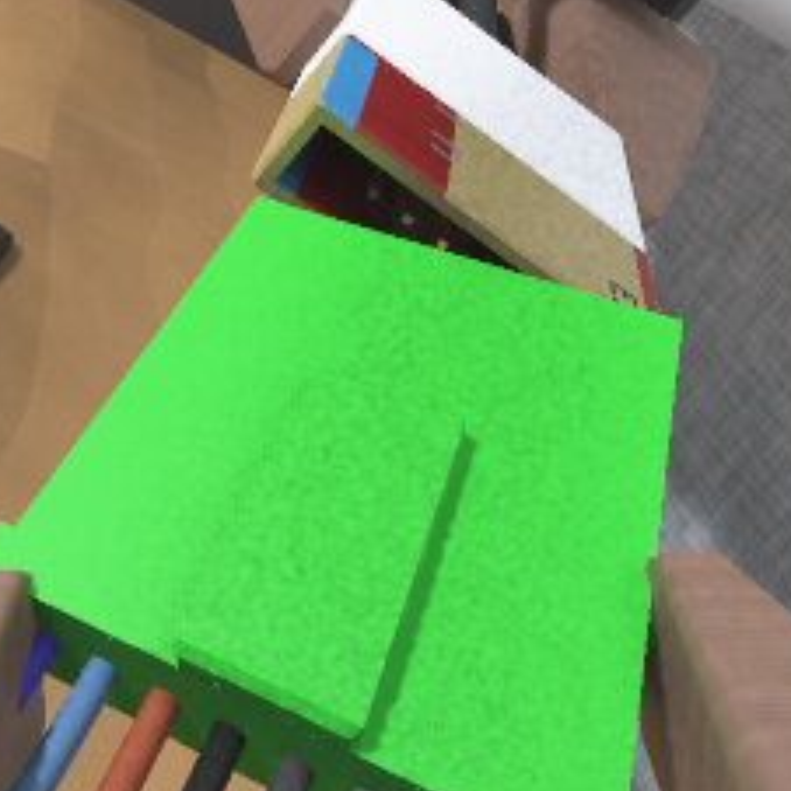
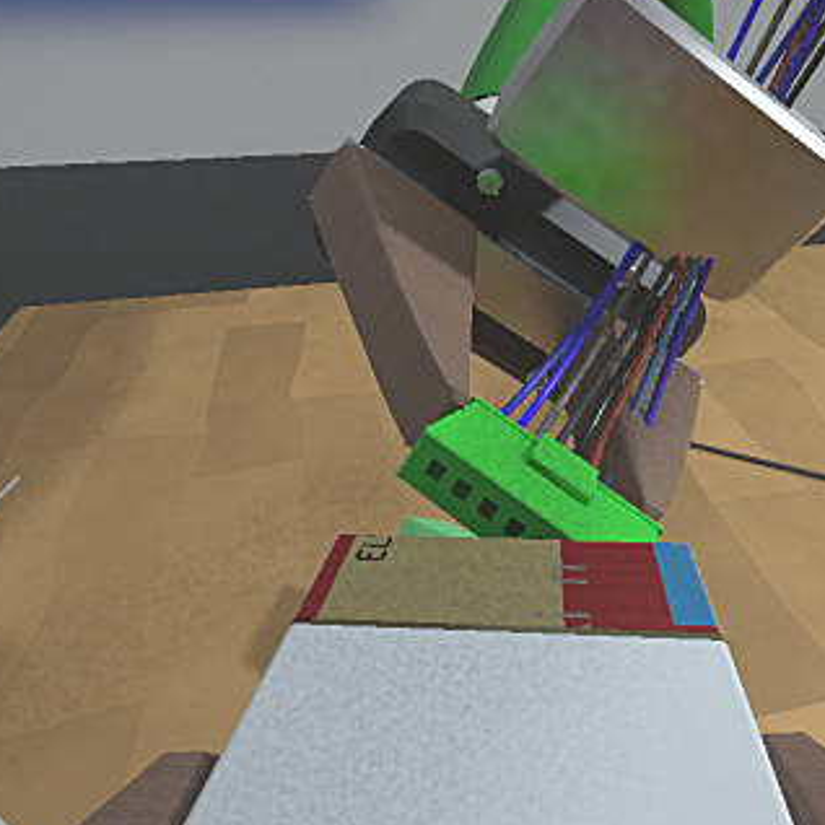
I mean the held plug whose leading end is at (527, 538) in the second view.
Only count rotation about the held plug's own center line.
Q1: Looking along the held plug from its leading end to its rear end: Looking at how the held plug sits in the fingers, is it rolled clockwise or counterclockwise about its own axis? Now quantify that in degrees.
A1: 1° counterclockwise
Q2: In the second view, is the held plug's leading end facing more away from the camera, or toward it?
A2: toward
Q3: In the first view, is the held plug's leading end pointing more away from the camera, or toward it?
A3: away
